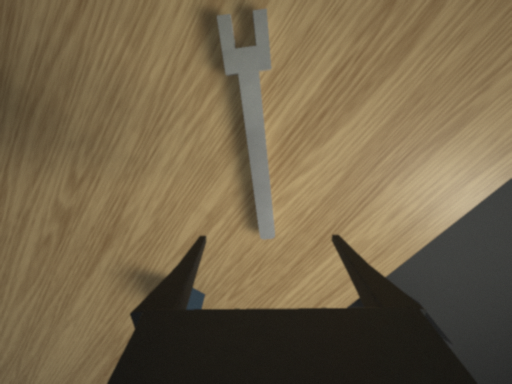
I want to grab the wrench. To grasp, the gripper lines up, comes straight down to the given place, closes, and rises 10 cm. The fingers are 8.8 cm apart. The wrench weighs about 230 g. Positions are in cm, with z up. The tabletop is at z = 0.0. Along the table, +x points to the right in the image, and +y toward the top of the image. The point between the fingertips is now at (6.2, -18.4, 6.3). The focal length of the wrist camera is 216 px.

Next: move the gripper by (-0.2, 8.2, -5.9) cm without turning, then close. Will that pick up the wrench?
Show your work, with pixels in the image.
Open fingertips: (209, 108) and (319, 108)
Their height above the table: 0.4 cm
Way in: clear.
The fingers overlap it by 0.5 cm from their tips.
Width at the pads: 1.5 cm
Once gripped, the pads press on it head-on.
Weight: about 230 g
Center of mass: (256, 137), 2.3 cm horizontally from the middle of where it's gripped
The pads can hold that.
Answer: Yes.

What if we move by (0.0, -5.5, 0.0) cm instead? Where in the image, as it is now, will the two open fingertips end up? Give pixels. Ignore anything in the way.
(212, 295) and (322, 294)
